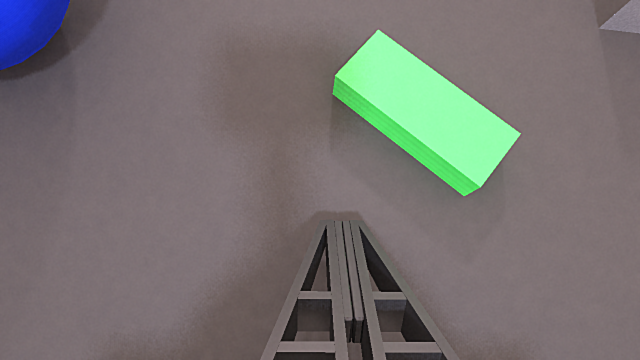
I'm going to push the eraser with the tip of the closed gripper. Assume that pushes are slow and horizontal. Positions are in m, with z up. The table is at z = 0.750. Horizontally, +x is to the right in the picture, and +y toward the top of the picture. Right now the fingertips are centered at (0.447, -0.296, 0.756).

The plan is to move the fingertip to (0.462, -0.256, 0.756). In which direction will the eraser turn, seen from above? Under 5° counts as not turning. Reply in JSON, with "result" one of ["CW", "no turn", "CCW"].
{"result": "CW"}
